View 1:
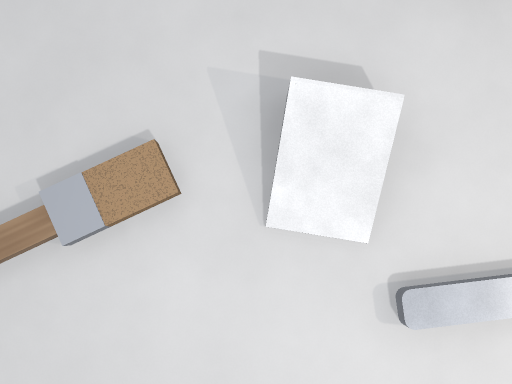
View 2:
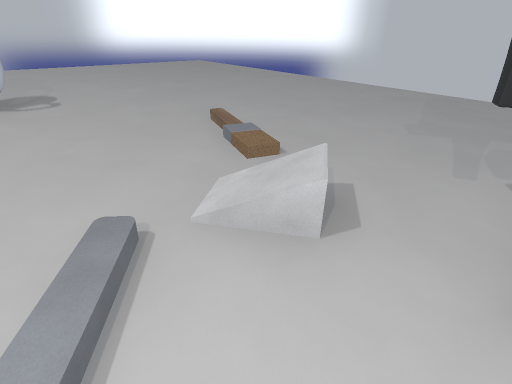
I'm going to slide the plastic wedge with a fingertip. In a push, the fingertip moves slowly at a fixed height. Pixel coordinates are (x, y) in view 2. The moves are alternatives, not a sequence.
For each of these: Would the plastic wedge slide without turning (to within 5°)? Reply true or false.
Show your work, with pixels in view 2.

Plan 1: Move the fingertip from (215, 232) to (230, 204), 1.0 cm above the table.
Center of mass: (279, 190)
Looking along the push, its line passes 2.7 cm left of the center of mass.
Pushing on the left turns it clockwise.
Answer: false

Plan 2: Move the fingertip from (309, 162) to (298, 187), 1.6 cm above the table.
Center of mass: (279, 190)
Looking along the push, its line passes 1.2 cm left of the center of mass.
Pushing on the left turns it clockwise.
Answer: false

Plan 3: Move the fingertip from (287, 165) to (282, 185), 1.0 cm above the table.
Center of mass: (279, 190)
Looking along the push, its line passes 0.1 cm left of the center of mass.
That leaves almost no lever to turn it.
Answer: true

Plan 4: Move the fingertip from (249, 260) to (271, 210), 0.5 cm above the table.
Center of mass: (279, 190)
Looking along the push, its line passes 0.2 cm left of the center of mass.
That leaves almost no lever to turn it.
Answer: true

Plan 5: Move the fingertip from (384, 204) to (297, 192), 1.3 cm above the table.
Center of mass: (279, 190)
Looking along the push, its line passes 0.1 cm right of the center of mass.
That leaves almost no lever to turn it.
Answer: true

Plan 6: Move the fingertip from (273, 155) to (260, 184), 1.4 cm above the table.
Center of mass: (279, 190)
Looking along the push, its line passes 1.3 cm right of the center of mass.
Pushing on the right turns it counterclockwise.
Answer: false

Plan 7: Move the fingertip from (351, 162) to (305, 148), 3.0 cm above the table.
Center of mass: (279, 190)
Looking along the push, its line passes 3.9 cm right of the center of mass.
Pushing on the right turns it counterclockwise.
Answer: false

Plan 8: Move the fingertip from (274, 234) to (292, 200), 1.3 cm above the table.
Center of mass: (279, 190)
Looking along the push, its line passes 1.2 cm right of the center of mass.
Pushing on the right turns it counterclockwise.
Answer: false
